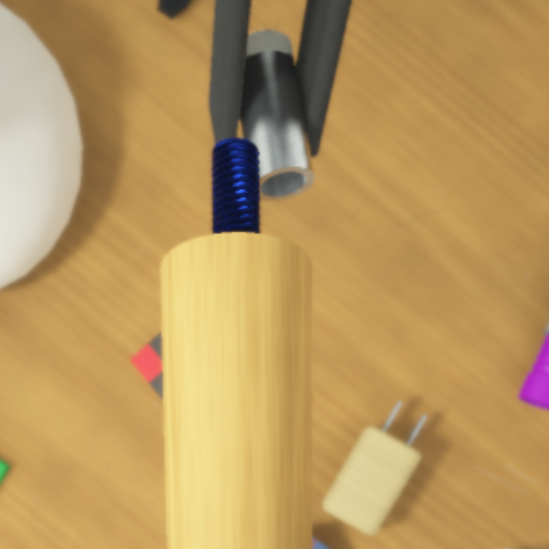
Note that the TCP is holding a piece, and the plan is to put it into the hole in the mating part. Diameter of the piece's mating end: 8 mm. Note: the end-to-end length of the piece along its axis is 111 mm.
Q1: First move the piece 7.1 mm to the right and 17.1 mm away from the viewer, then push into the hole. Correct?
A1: No. Tilt the piece's tail end 9° to the right and 5° away from the viewer, pivoting on its tip. Then make that move, and guide it straight in.
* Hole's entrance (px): [283, 184]
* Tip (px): [235, 151]
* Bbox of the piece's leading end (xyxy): [211, 136, 258, 166]
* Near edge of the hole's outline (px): [281, 172]
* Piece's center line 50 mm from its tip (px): [238, 457]
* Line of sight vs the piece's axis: 57°
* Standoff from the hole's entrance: 1.5 mm
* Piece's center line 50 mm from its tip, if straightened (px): [287, 456]
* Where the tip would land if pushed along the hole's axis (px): [233, 142]
